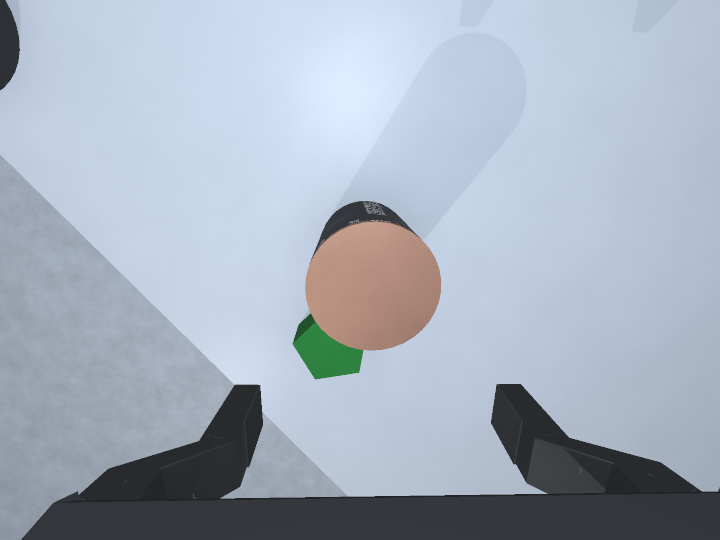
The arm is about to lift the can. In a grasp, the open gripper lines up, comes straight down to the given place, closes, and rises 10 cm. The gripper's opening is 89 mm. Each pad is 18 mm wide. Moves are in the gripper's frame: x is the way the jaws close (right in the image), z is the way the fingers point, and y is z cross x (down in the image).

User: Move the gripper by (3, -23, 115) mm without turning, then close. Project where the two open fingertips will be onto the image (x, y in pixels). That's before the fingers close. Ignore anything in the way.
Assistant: (304, 264) and (435, 265)

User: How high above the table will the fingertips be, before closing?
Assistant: 61 mm

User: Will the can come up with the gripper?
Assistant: Yes

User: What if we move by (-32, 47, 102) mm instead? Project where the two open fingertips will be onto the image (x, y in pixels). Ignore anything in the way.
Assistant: (254, 366) and (382, 366)

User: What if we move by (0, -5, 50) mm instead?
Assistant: (284, 333) and (456, 333)

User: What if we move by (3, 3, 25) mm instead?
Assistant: (281, 374) and (477, 374)

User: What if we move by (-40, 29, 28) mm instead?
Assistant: (195, 417) and (381, 416)

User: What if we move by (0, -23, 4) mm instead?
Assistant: (260, 343) and (496, 344)

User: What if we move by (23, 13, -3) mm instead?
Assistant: (321, 439) and (549, 437)

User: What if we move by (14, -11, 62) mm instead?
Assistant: (314, 311) and (477, 312)

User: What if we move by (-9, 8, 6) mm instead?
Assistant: (244, 412) and (464, 411)
